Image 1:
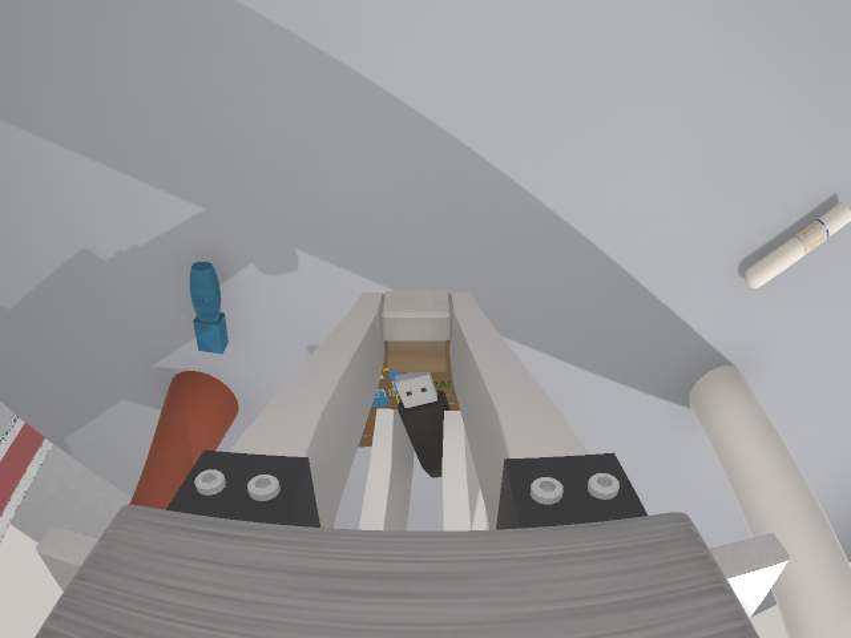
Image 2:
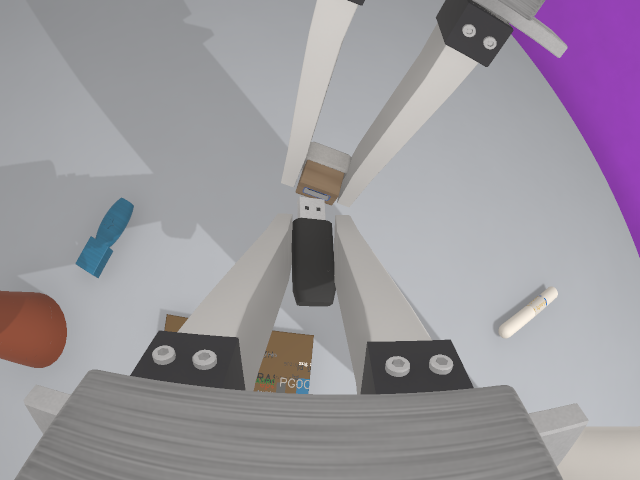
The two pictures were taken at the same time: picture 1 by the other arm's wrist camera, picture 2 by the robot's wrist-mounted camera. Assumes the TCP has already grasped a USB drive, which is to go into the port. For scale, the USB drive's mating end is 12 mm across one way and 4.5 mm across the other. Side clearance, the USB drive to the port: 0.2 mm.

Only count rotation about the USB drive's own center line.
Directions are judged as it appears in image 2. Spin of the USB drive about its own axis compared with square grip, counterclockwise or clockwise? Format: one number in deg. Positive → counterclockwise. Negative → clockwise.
-18
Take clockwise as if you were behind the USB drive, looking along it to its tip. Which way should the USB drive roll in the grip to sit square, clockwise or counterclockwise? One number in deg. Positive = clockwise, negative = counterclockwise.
-18
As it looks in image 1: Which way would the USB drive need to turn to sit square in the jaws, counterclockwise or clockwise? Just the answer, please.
Clockwise
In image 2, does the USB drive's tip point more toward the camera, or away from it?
Away
